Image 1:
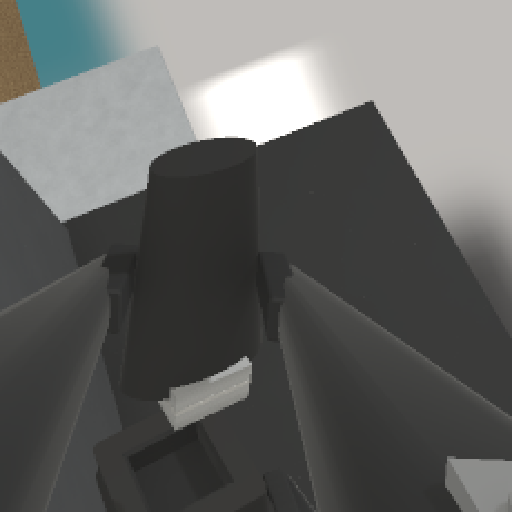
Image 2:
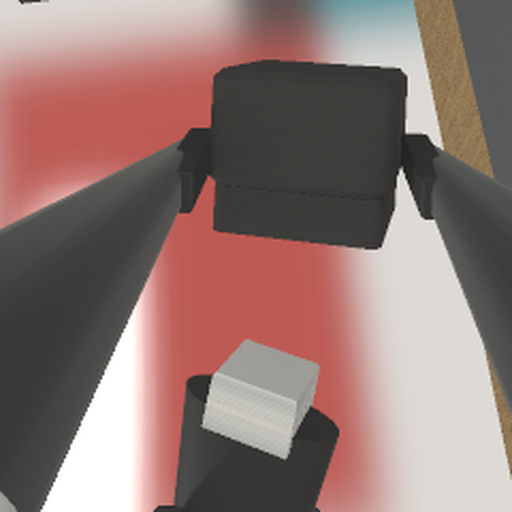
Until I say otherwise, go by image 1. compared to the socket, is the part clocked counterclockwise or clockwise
counterclockwise
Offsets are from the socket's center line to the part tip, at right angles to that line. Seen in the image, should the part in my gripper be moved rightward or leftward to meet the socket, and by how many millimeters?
Leftward, 7.6 mm
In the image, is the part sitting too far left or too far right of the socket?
Right
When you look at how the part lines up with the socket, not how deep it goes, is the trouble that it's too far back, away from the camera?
No
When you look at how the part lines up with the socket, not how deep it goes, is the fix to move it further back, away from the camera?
Yes
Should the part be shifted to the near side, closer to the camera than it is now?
No
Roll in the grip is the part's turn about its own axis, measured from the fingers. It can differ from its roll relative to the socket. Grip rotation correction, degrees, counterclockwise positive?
-31°
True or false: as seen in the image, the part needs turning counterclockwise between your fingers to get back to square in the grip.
False
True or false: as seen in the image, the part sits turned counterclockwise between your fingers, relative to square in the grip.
True
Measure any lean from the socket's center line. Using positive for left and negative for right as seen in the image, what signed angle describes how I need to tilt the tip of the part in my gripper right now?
-9°
